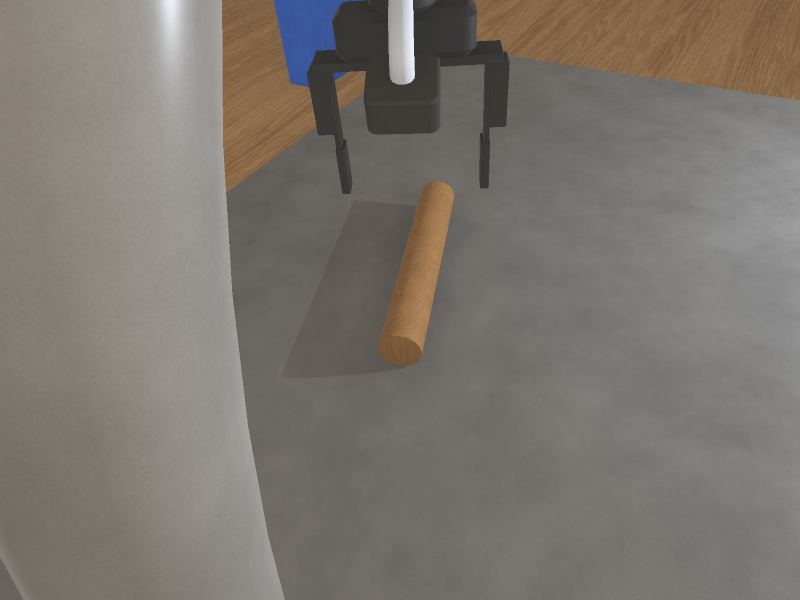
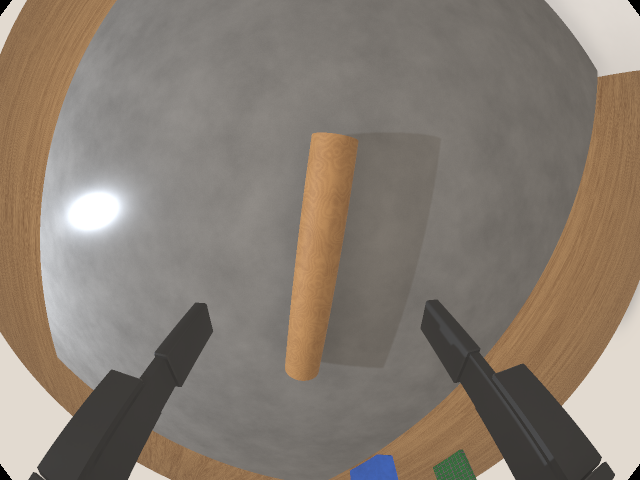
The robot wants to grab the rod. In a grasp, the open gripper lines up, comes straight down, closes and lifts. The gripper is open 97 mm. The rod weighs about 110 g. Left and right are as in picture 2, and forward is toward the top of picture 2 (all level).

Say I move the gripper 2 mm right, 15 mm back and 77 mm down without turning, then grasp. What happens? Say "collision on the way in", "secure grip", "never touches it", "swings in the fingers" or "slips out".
slips out

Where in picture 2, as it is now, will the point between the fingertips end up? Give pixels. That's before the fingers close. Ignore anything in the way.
[318, 279]

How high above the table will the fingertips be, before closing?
29 mm

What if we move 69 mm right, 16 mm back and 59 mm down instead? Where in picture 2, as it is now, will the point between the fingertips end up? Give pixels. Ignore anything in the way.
[413, 289]

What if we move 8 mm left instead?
[297, 321]
